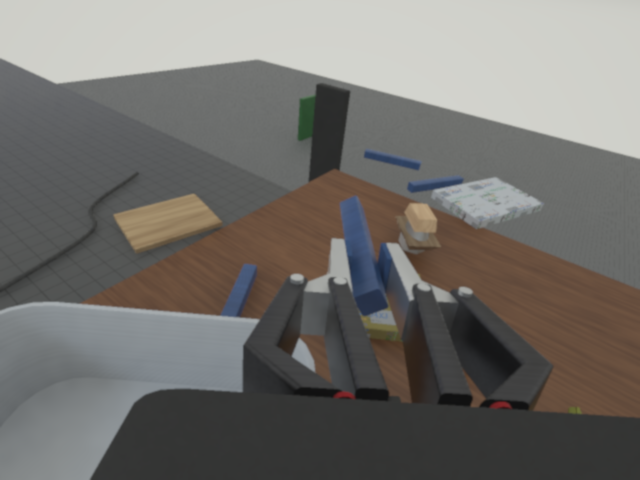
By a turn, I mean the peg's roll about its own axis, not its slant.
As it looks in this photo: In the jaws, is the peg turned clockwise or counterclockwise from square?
Counterclockwise

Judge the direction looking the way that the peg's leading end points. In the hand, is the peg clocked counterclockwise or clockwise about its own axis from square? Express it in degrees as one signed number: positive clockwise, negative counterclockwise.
-31.8
